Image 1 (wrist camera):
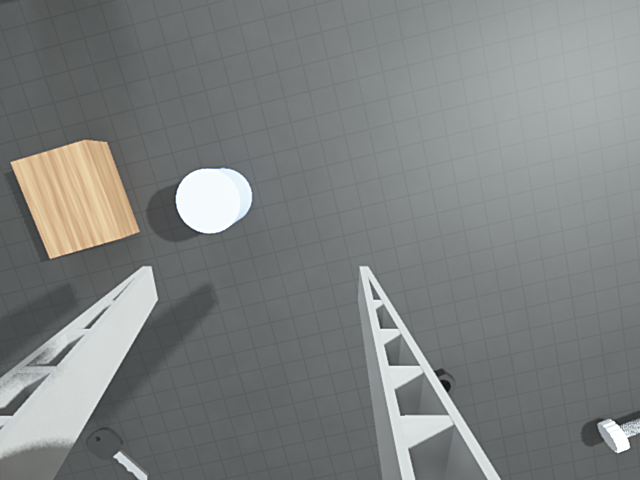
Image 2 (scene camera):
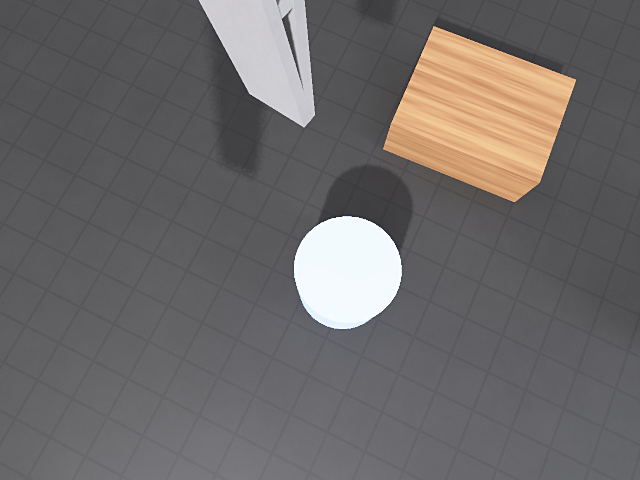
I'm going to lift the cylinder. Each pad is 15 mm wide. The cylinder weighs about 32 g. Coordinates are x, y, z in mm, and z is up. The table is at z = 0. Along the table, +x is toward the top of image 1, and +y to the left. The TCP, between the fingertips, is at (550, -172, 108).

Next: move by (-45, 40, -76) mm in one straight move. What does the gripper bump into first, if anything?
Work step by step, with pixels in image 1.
Path of the gripper's tip: (256, 283) to (209, 320)
Height above the table: 108 mm to 32 mm
Nothing is in the way.
Answer: Nothing

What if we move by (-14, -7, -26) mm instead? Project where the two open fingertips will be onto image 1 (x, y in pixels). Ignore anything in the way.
(193, 296) and (367, 295)

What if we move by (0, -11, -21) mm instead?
(197, 269) and (378, 269)

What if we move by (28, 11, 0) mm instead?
(119, 210) and (330, 210)

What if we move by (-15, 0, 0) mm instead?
(157, 320) and (358, 320)
